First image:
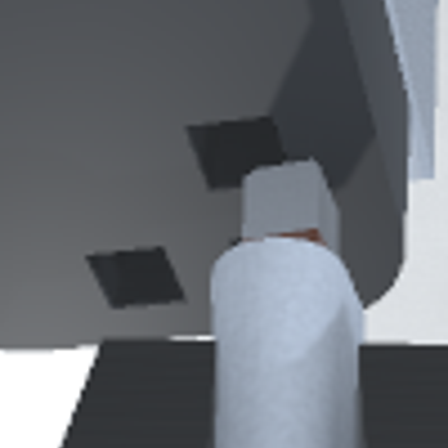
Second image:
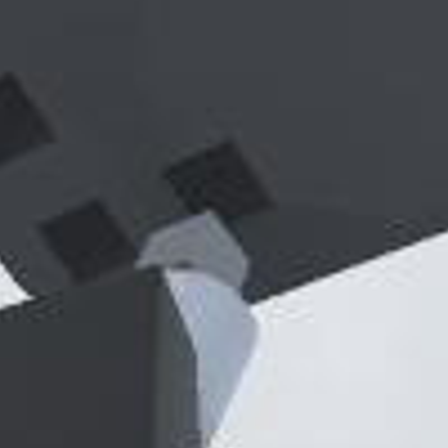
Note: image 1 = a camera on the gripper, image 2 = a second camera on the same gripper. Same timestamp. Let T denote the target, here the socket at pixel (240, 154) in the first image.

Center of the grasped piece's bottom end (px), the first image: (292, 183)
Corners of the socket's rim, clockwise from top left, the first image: (187, 128), (271, 117), (291, 180), (211, 189)
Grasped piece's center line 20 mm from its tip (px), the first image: (288, 376)
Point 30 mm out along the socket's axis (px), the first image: (196, 435)
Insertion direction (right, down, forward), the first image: [0.07, -0.74, 0.67]
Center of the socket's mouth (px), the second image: (217, 189)
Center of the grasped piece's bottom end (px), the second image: (204, 240)
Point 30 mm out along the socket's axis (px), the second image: (140, 406)
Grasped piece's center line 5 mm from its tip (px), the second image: (189, 275)
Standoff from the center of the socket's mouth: 0.6 mm
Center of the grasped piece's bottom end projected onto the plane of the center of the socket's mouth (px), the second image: (205, 237)
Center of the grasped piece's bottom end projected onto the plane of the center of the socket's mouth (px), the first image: (292, 178)
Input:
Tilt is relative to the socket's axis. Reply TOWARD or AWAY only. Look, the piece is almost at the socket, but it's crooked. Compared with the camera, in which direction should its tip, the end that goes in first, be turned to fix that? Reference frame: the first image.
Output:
AWAY
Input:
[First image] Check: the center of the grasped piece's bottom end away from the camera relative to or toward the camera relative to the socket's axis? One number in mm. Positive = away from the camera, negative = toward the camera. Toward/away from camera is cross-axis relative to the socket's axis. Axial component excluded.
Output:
2.0
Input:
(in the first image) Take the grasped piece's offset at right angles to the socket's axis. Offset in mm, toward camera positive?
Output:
-2.0 mm
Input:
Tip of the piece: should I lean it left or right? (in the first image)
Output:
Right.
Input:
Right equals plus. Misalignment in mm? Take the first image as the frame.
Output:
4.9 mm
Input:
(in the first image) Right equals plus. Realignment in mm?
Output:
-4.9 mm
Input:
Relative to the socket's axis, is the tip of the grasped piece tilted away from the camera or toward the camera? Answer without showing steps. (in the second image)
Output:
Toward
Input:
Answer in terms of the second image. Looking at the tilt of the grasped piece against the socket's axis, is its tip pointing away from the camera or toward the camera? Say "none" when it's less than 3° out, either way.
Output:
Toward
